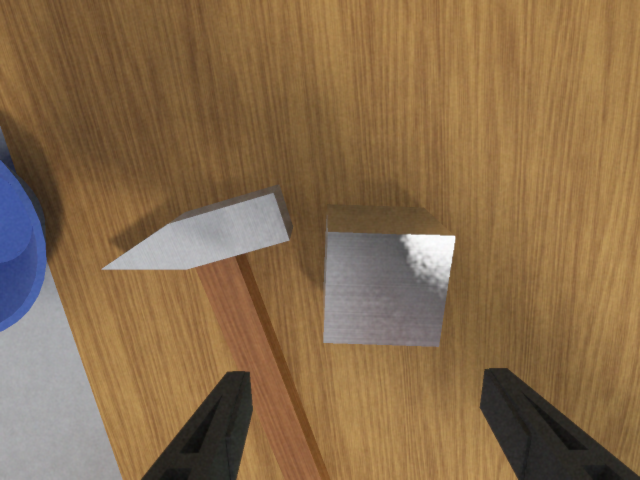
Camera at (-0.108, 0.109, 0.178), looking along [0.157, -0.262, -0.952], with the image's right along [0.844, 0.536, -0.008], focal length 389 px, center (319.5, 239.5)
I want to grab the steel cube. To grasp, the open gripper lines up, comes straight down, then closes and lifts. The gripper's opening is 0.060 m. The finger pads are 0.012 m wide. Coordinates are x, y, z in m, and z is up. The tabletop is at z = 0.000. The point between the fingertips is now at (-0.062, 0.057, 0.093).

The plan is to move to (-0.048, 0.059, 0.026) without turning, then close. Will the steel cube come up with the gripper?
Yes.
